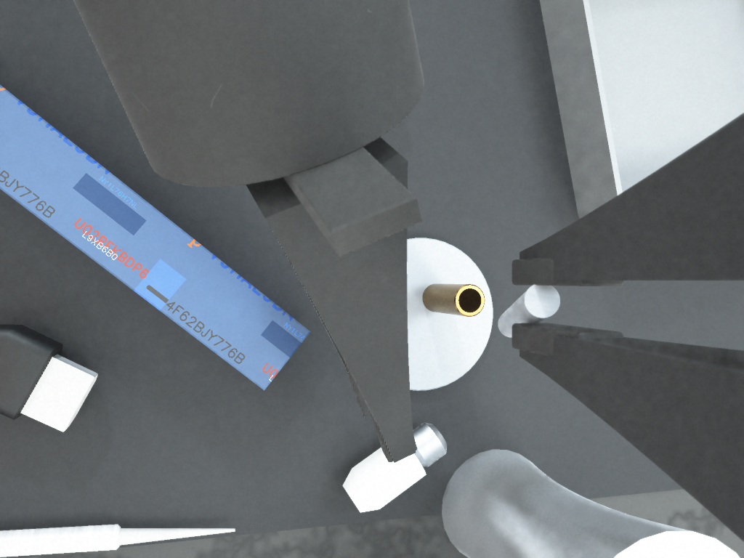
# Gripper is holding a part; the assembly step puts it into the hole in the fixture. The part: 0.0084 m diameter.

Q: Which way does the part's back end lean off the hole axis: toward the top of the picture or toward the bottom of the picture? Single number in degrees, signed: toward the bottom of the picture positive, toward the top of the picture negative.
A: -8
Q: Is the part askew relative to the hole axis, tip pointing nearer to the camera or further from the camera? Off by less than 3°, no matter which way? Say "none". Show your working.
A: Tip at (511, 324)
50 mm back along its center line: (538, 303)
If it were straight, that would be at (598, 336)
The difference has a component of 56.9 px nearer to the camera
At about 3.7 px/mm, that's 56.9 / 3.7 = 15.4 mm
Its back end leans asin(15.4 / 50) = 18° that way, so its tip points further from the camera
=> Further
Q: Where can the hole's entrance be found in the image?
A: (470, 300)
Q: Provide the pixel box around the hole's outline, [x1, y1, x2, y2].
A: [458, 288, 481, 312]
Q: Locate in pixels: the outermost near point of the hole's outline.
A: (458, 299)
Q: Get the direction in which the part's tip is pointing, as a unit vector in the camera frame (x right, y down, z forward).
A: [0.06, 0.17, 0.98]
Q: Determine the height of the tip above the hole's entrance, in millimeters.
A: 37.1
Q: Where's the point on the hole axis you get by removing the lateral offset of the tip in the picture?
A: (513, 303)
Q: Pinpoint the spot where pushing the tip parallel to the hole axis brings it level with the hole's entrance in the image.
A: (468, 317)
